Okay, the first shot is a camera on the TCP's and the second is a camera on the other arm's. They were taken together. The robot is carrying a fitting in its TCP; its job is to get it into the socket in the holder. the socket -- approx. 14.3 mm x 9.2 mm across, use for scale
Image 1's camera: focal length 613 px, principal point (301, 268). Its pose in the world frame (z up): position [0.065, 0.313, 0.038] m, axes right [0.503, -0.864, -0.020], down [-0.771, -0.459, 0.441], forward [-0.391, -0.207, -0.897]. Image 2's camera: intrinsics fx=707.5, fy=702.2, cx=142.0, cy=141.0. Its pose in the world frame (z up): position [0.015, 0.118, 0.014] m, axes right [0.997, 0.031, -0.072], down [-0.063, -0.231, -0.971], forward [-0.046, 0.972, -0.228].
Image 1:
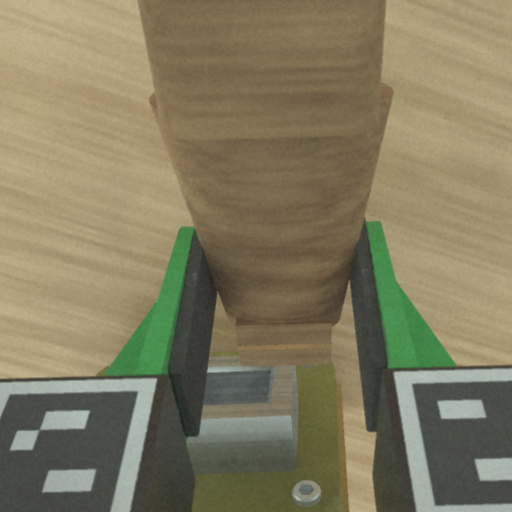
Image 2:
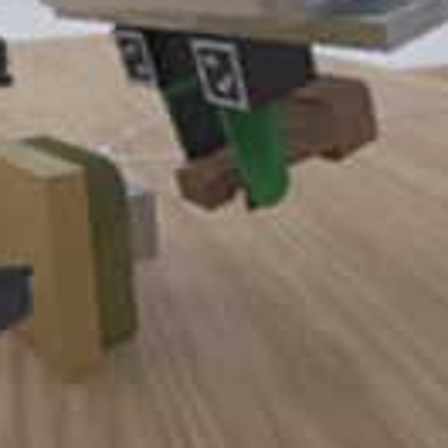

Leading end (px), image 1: (286, 345)
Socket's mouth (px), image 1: (227, 384)
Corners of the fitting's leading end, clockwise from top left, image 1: (246, 328), (326, 325), (328, 364), (243, 366)
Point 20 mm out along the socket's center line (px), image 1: (211, 280)
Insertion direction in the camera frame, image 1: [0.07, 0.90, 0.44]
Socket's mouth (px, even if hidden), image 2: (133, 213)
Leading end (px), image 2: (191, 191)
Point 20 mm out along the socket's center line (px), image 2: (195, 196)
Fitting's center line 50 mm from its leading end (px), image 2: (332, 113)
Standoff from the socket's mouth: 11.1 mm
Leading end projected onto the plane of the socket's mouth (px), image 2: (155, 201)
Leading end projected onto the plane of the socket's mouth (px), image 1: (291, 403)
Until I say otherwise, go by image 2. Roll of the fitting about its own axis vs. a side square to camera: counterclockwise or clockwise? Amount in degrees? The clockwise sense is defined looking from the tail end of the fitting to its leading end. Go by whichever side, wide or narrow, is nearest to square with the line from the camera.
Unclear from this view: probably between 9° counterclockwise and 40° counterclockwise. A closer look or another angle would help.
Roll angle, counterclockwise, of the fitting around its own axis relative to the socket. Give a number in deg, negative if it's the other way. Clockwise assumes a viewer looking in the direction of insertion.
1
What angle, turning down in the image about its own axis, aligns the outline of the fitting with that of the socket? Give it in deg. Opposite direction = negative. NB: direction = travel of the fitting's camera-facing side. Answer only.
-1
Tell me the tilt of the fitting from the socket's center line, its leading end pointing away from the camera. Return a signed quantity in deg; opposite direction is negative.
8
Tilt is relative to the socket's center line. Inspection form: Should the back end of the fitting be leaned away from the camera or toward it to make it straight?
The back end should be leaned 8° away from the camera.
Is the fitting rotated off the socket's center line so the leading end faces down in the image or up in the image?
Down
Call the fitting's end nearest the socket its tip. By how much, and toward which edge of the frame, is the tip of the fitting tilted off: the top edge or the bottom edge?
13° toward the bottom edge
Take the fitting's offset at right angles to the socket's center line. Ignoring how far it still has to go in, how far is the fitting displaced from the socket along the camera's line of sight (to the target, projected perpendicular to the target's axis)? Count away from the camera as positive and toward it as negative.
-12.5 mm
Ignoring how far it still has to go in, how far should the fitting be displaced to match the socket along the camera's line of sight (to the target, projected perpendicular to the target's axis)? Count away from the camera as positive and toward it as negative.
+12.5 mm
